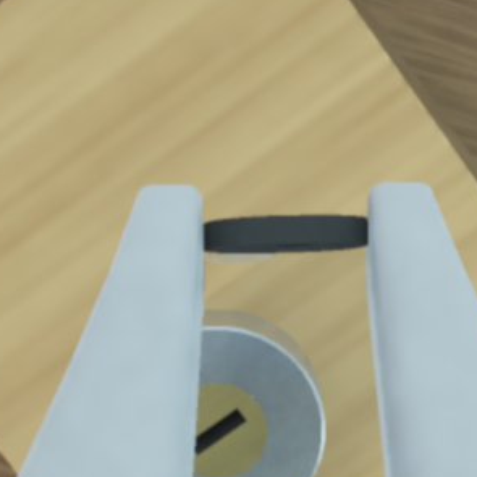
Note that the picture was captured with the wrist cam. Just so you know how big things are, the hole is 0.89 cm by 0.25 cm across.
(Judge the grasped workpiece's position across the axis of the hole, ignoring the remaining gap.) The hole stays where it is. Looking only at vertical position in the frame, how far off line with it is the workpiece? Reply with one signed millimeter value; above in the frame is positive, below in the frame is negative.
+27 mm
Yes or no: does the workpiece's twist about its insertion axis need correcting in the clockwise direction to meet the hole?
No
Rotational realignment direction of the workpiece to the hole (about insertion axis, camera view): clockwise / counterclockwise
counterclockwise
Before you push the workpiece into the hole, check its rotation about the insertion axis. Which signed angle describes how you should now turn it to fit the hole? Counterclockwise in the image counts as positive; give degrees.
+35°
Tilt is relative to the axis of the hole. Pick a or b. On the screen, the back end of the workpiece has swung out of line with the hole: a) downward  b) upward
b
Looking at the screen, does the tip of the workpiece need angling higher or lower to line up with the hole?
Higher
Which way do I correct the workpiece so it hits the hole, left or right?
left
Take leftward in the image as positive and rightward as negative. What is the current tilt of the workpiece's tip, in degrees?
10°
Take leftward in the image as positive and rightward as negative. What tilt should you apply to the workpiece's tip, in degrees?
-10°
